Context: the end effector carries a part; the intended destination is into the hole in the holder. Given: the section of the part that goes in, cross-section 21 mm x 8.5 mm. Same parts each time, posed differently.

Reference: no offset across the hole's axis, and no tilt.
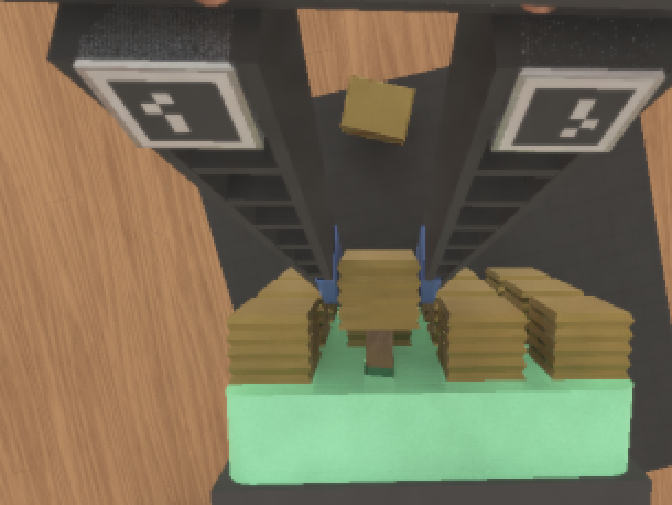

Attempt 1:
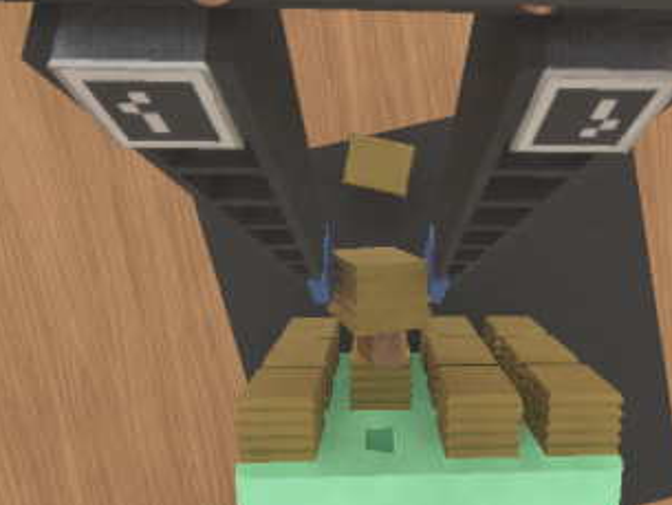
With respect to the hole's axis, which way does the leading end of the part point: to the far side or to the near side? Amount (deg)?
Far side, 4°

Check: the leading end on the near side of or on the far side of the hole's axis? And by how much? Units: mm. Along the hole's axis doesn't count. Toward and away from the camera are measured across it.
Near side, 1.5 mm

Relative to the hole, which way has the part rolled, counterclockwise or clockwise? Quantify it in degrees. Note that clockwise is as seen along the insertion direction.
Counterclockwise, 21°

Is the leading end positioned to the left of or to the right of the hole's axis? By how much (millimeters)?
Left, 1.3 mm

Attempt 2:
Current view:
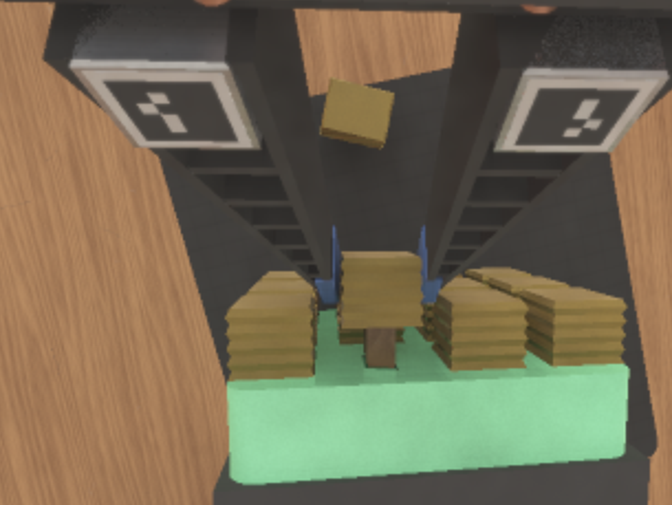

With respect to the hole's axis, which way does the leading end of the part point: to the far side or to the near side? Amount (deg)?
0°

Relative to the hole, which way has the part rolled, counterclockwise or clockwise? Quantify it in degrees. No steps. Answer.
0°

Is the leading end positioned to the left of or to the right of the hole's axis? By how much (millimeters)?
Left, 0.1 mm

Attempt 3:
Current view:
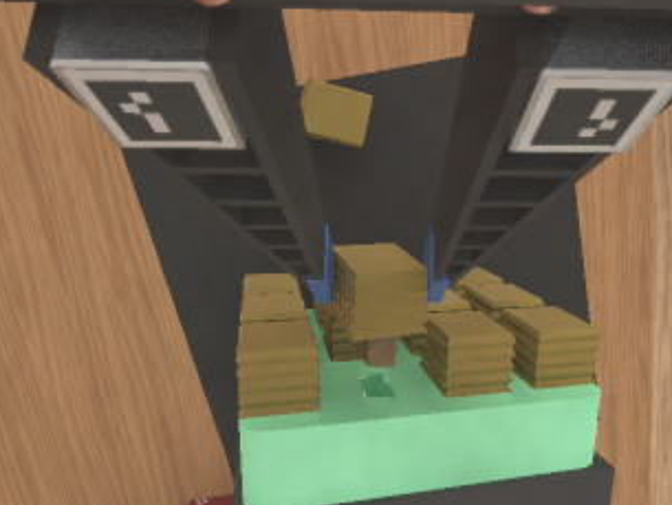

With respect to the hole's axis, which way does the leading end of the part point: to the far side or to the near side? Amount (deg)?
Far side, 7°

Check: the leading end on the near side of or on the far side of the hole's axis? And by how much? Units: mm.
Near side, 2.6 mm

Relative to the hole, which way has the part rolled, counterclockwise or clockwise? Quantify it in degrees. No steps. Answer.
Counterclockwise, 7°

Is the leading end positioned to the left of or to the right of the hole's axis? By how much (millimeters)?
Left, 1.1 mm

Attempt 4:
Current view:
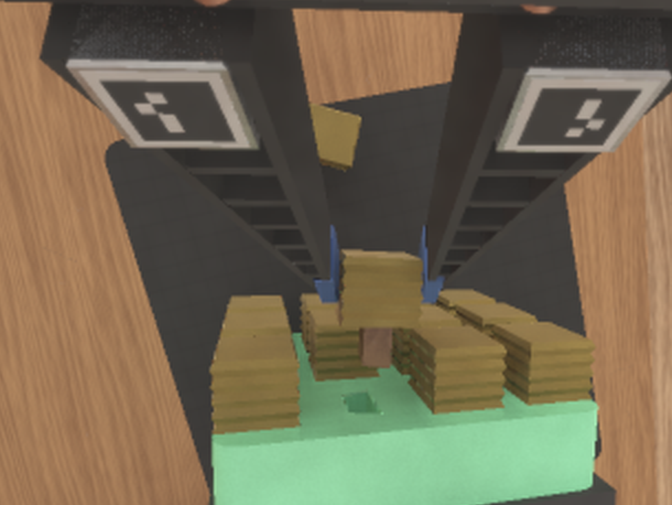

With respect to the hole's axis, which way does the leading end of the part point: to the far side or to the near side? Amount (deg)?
Near side, 2°

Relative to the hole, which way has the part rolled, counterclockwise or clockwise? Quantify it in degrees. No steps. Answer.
Clockwise, 5°

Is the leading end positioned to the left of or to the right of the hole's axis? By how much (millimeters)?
Right, 4.2 mm

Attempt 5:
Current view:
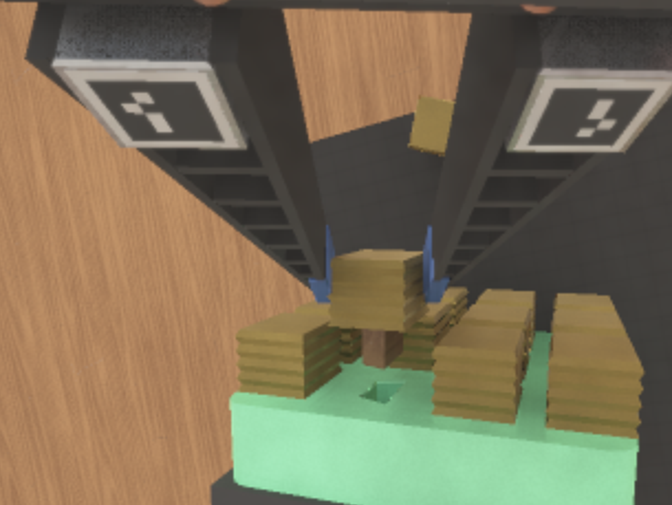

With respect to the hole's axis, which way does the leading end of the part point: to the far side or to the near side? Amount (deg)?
0°

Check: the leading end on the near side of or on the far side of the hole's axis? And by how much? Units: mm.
Near side, 0.1 mm

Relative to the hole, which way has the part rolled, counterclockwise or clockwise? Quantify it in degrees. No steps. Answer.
0°

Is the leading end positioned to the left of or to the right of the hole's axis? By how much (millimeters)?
Right, 0.1 mm
